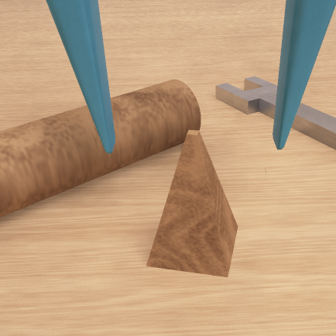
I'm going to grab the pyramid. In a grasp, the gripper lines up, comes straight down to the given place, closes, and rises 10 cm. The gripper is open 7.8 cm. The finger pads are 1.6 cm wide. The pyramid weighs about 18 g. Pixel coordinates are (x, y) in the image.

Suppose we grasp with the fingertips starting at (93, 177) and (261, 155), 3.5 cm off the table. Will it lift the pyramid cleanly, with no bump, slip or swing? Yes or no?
No
